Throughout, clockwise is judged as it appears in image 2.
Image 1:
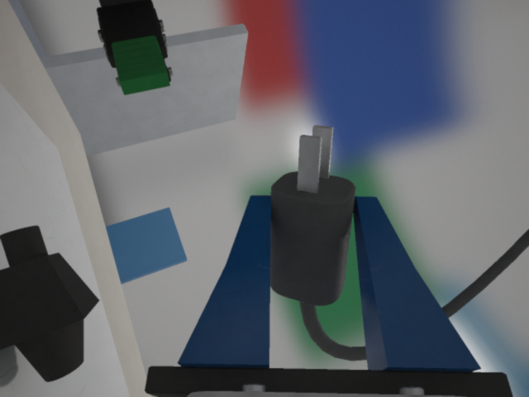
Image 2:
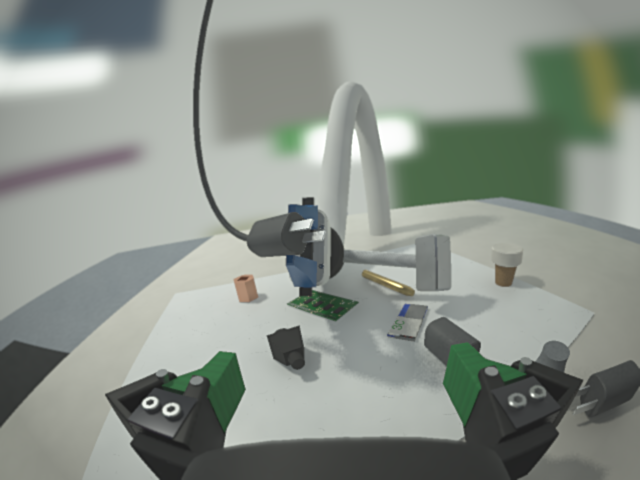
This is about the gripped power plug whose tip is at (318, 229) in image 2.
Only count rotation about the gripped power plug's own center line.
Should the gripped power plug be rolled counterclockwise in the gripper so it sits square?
Yes
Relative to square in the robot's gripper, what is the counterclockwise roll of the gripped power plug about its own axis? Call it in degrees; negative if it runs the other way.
-23
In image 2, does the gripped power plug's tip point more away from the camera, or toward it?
Toward
